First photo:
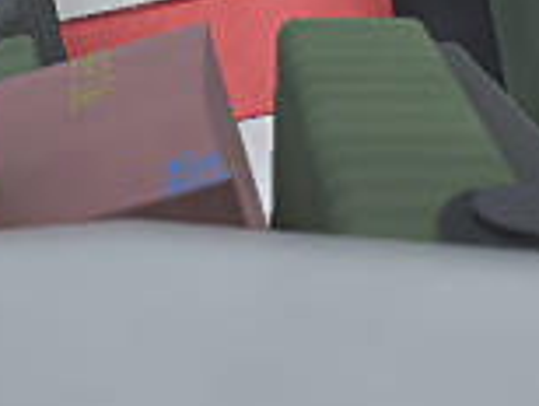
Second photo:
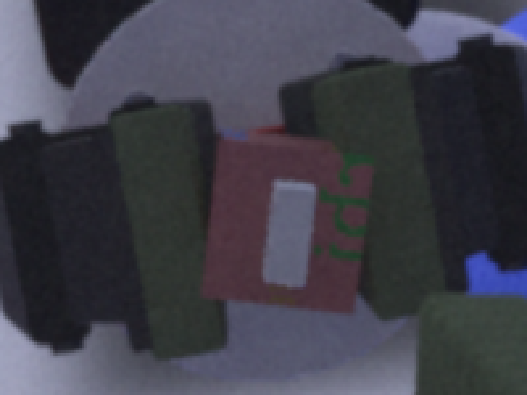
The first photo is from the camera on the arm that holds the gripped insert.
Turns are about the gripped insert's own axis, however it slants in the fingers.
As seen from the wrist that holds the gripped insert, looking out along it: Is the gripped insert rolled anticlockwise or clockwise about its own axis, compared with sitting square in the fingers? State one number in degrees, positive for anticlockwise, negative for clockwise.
17

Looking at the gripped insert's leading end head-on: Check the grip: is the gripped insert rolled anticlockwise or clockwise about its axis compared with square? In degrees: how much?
clockwise, 17 degrees

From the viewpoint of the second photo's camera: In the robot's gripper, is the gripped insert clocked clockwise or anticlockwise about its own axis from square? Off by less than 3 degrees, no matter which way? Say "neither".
clockwise

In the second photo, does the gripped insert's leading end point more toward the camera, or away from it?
toward
